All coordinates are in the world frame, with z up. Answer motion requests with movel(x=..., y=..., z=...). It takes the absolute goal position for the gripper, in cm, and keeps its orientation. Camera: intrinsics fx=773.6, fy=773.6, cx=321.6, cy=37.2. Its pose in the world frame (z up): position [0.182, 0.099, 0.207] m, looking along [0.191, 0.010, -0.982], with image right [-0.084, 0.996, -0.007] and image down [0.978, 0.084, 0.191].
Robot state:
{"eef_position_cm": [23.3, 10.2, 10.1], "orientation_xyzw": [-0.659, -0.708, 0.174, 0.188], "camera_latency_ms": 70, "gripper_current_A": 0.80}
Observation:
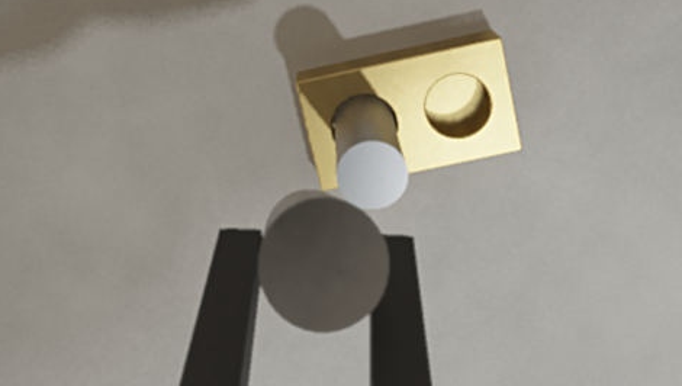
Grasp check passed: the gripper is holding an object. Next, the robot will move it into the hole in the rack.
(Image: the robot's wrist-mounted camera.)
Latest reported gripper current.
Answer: 0.80 A

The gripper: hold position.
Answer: movel(x=23.3, y=10.2, z=10.1)

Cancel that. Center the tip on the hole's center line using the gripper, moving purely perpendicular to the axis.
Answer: movel(x=22.6, y=13.9, z=10.1)
